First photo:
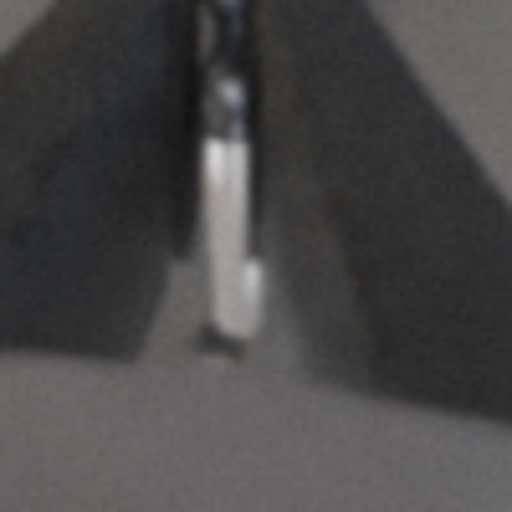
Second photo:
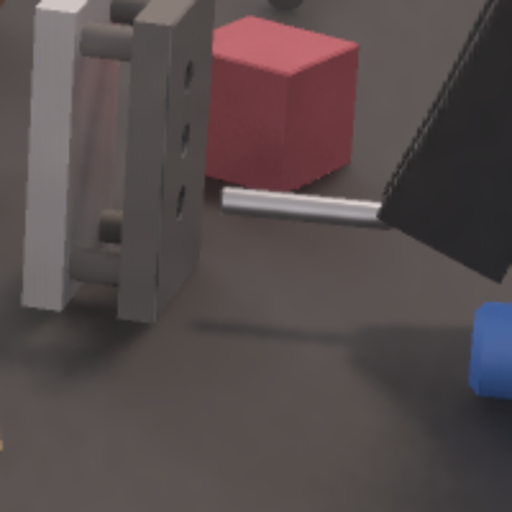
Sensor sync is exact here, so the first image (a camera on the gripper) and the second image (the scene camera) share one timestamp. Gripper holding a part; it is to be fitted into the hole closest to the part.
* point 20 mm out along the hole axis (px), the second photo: [312, 220]
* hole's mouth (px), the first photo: [218, 341]
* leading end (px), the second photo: [221, 200]
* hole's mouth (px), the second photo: [181, 202]
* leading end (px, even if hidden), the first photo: [240, 318]
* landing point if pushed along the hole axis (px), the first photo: [234, 359]
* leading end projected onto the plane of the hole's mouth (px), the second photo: [179, 194]
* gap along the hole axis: 6.3 mm

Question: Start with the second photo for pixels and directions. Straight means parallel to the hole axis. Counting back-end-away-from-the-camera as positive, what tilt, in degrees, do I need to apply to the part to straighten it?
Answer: -6 degrees
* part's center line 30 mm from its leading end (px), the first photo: [227, 80]

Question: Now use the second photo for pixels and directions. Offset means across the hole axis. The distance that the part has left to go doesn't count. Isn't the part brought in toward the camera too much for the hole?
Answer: Yes

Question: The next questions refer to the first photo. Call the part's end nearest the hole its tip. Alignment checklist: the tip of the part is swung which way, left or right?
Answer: right
